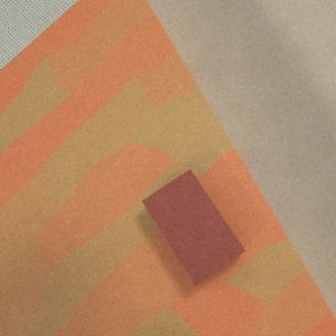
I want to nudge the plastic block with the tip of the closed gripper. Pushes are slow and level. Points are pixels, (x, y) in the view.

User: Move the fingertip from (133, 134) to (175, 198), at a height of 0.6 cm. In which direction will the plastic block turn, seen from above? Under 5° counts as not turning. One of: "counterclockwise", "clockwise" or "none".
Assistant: none
